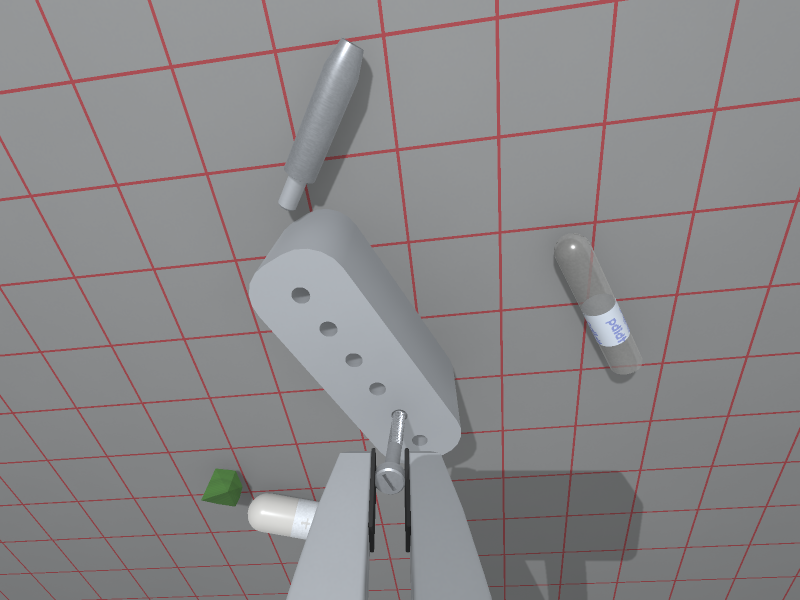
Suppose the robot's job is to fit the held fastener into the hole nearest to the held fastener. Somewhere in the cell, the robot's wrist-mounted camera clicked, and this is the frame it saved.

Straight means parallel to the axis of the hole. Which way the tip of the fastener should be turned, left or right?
It should be turned to the left.
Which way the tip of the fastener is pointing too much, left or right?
It points too much to the right.
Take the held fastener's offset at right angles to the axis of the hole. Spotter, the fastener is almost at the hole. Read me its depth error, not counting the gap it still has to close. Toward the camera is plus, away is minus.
+1 mm
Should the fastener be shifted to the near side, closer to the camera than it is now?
No
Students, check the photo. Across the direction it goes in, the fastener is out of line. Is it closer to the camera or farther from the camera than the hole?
Closer
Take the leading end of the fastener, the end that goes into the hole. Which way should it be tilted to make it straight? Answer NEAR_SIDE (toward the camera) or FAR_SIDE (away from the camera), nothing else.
NEAR_SIDE
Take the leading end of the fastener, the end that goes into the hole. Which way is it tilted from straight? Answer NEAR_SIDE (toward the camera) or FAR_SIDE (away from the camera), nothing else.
FAR_SIDE
